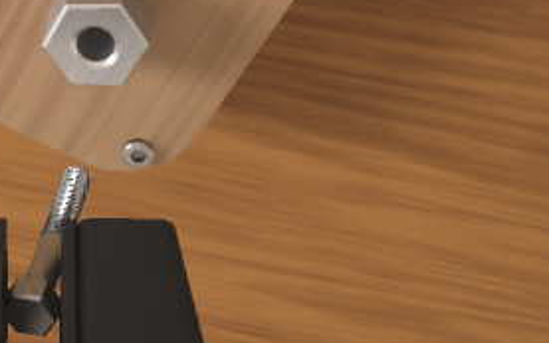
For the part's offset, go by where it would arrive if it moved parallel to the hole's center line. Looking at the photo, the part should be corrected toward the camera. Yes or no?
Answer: Yes
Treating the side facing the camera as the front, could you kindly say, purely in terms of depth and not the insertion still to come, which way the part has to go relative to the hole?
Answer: Toward the front
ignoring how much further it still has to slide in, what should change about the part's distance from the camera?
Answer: make it closer
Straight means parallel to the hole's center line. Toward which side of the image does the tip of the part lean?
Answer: Right
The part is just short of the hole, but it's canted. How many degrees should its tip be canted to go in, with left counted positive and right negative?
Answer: +7°
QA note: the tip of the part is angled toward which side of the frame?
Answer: Right
